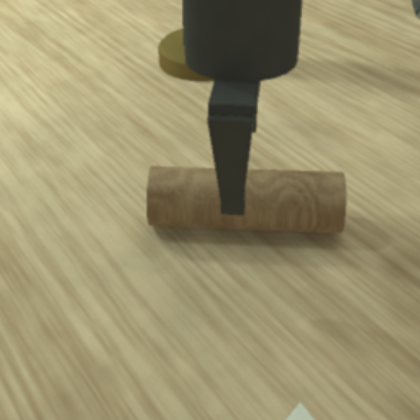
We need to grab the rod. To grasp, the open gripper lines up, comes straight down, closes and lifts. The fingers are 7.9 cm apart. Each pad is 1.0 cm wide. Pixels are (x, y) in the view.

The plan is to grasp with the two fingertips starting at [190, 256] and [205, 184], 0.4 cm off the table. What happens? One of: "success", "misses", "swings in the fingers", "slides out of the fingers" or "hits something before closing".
success
